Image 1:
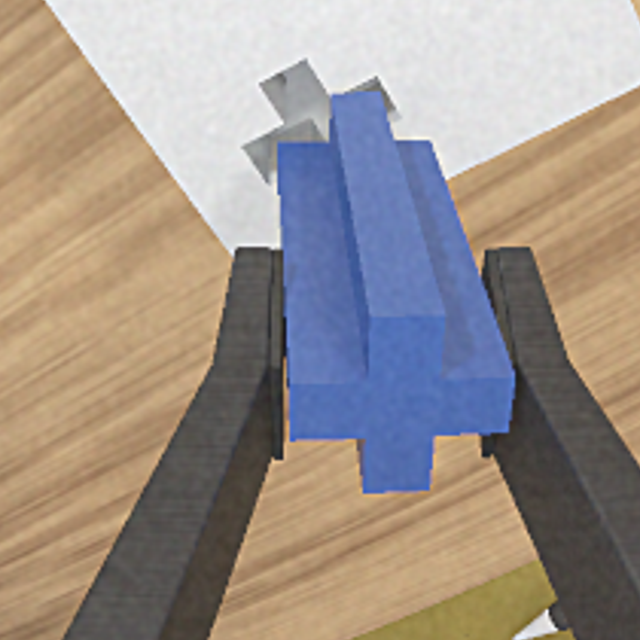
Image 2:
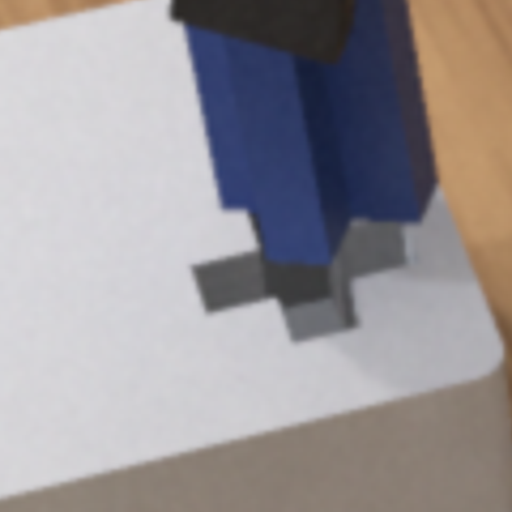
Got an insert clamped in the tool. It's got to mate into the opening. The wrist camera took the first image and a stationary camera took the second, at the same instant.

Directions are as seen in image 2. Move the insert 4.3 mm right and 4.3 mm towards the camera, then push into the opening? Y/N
No. That move goes the wrong way. Tilt the insert's rear end 2.5° right and 3.6° towards the camera, pivoting on its tip. Twist it 30.1° counterclockwise, as seen from its rear end. Move the insert 4.3 mm left and 4.3 mm towards the camera. Then slide it straight in.

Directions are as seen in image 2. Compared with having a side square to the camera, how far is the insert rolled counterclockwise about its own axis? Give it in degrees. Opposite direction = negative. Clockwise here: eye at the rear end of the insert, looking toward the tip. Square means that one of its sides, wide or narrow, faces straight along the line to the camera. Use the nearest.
-23.7
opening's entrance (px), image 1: (321,132)
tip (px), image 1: (353,163)
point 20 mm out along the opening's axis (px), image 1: (323,187)
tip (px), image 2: (330,196)
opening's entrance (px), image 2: (304,264)
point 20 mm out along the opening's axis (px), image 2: (289,148)
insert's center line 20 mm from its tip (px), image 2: (307,74)
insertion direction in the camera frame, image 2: [0.00, 0.79, 0.62]
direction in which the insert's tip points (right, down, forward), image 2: [0.06, 0.82, 0.57]
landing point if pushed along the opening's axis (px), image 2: (335,237)
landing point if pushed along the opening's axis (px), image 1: (352,144)

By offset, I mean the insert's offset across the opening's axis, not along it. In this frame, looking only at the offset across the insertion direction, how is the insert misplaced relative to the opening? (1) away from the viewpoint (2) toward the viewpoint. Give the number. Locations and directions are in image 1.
1

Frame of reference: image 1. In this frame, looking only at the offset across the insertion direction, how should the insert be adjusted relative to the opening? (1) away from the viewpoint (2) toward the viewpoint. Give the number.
2
